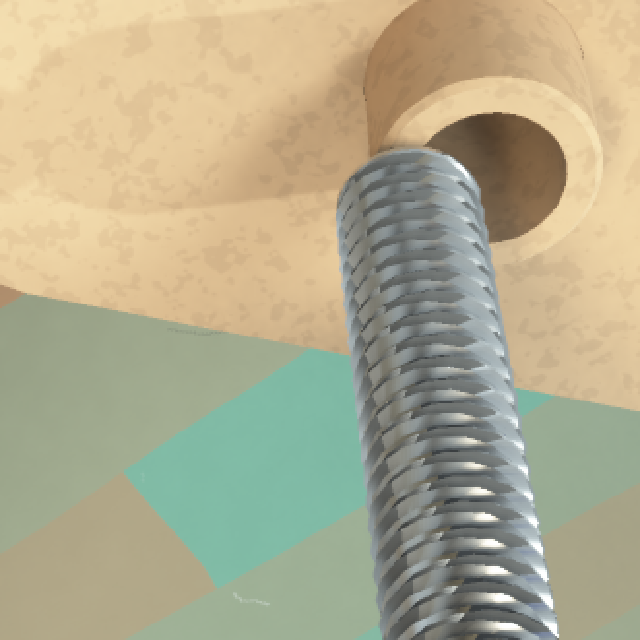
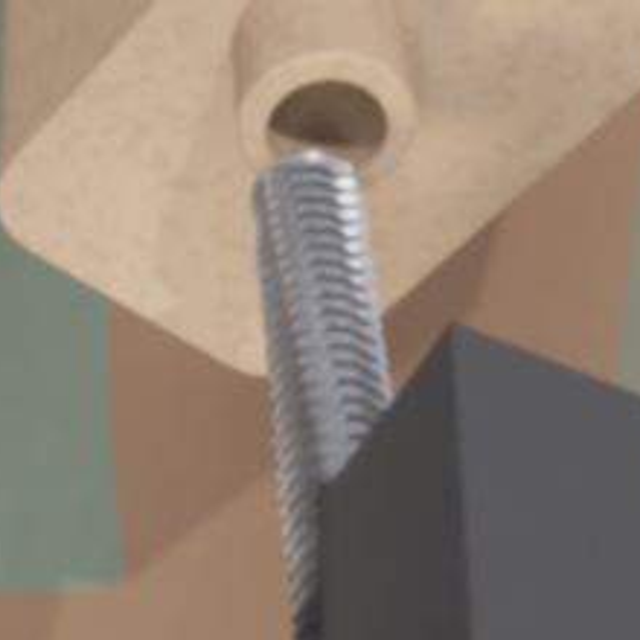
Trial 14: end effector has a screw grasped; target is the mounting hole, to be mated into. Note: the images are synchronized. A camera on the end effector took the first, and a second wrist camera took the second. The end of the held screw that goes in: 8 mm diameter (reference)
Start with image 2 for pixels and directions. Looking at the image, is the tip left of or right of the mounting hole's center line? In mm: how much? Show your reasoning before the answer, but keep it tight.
Tip at [304, 192], mounting hole at [326, 130]
Gap along the axis ≈ 1.3 mm
Pushed straight in, it lands at [303, 180]
Its miss has a component of 27.6 px left
Scale that way ≈ 14.26 px/mm
Offset = 27.6 / 14.26 = 1.9 mm
=> left, 1.9 mm
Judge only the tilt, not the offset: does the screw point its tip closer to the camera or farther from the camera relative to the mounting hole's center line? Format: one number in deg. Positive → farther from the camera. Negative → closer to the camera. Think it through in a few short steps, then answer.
Tip at [304, 192]
20 mm back along its center line: [329, 387]
If it were straight, that would be at [322, 392]
The difference has a component of 4.0 px closer to the camera
At about 11.0 px/mm, that's 4.0 / 11.0 = 0.4 mm
Its rear end leans asin(0.4 / 20) = 1° that way, so its tip points farther from the camera
=> 1
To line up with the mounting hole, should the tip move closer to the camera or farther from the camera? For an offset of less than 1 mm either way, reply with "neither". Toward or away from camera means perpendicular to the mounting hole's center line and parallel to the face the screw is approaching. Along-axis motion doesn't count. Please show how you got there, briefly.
Image 2: tip at [304, 192], mounting hole at [326, 130]
Image 1: tip at [406, 202], mounting hole at [488, 180]
Let g be the gap along the axis, d the offset away from image 2's camera, and s the offset to the right in image 2
s ≈ -1.9 mm
In image 2 it looks 4.0 mm out along the axis: 0.62 g + 0.79 d + 0.01 s = 4.0
In image 1 it looks -4.5 mm across the axis (right is positive): -0.94 d + 0.34 s = -4.5
Solving: g = 1.3 mm, d = 4.1 mm
=> closer
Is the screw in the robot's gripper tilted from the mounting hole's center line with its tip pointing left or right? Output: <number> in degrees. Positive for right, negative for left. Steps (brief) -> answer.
Tip at [304, 192]
20 mm back along its center line: [329, 387]
If it were straight, that would be at [322, 392]
The difference has a component of 7.5 px right
At about 15.42 px/mm, that's 7.5 / 15.42 = 0.5 mm
Its rear end leans asin(0.5 / 20) = 1° that way, so its tip points left
=> -1
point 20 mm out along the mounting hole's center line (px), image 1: [524, 427]
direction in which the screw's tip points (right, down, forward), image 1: [-0.03, -0.74, 0.67]
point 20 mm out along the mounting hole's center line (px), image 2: [346, 329]
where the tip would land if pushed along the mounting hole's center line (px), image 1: [405, 188]
